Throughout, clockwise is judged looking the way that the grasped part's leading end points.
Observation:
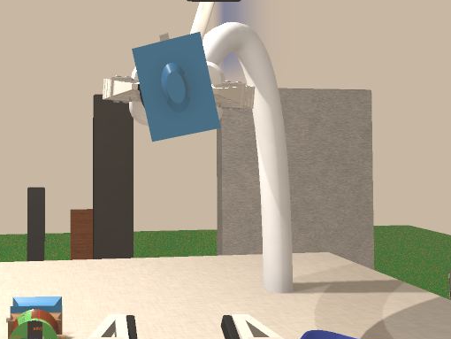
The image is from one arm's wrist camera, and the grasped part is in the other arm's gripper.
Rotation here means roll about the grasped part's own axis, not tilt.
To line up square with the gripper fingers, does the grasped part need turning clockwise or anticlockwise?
Anticlockwise
